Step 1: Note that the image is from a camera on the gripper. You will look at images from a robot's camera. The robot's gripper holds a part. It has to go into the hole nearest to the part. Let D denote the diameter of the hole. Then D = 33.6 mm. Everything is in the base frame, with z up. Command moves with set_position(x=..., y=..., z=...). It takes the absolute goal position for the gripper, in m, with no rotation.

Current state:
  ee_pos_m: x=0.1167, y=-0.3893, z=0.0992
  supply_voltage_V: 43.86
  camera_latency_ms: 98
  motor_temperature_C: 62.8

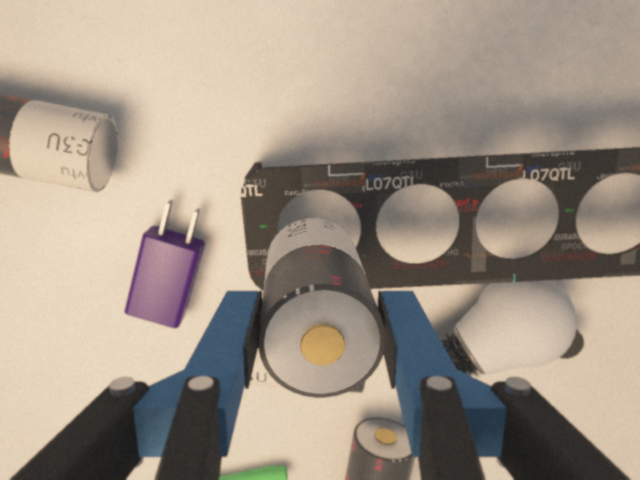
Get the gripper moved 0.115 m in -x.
set_position(x=0.0017, y=-0.3893, z=0.0992)
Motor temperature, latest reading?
62.8 C
